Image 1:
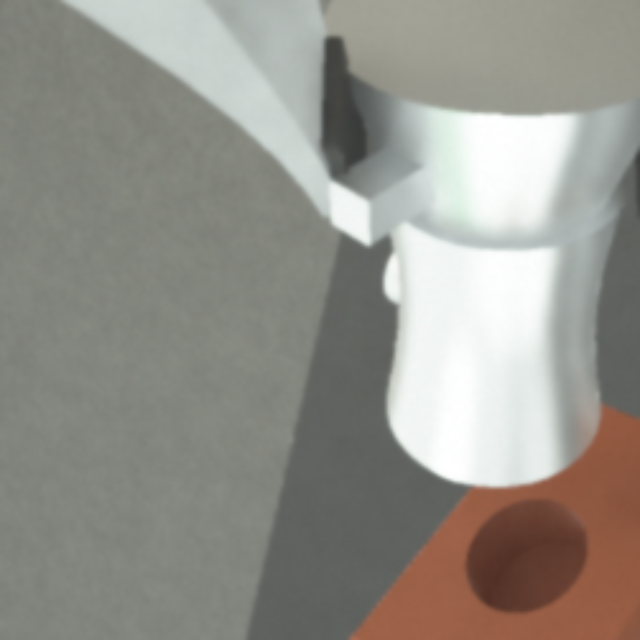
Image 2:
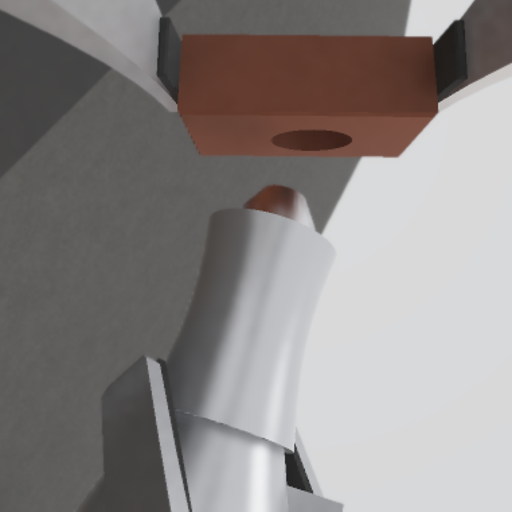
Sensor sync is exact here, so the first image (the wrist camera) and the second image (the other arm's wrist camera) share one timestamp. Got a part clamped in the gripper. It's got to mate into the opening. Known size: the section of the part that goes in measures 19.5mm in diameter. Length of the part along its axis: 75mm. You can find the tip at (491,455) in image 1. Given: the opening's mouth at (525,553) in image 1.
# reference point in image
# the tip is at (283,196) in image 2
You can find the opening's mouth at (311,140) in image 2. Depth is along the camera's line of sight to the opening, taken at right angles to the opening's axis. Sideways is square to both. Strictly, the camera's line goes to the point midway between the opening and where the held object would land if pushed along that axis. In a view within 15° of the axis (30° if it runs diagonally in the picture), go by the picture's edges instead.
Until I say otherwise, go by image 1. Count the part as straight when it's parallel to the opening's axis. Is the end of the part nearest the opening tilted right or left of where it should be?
left

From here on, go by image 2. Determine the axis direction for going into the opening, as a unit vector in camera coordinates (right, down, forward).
[0.01, -0.95, 0.31]

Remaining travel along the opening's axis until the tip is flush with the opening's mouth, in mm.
12.5 mm

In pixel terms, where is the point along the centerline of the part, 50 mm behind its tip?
(221,413)

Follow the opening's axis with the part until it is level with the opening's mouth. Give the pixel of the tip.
(284,147)

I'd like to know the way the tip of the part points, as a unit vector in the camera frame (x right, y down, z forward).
[0.26, -0.80, 0.54]

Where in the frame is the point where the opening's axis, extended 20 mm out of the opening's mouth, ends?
(312,223)

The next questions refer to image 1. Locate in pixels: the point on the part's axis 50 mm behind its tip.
(502,193)

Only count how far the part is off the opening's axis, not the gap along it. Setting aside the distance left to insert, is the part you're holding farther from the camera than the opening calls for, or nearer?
Farther

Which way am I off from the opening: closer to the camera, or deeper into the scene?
Deeper into the scene.

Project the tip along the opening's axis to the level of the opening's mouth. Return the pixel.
(517,503)

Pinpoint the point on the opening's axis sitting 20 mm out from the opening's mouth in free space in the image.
(481,473)

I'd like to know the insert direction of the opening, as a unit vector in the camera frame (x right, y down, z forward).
[0.37, 0.76, 0.54]

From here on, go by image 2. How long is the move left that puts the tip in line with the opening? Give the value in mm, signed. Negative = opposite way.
-6.9
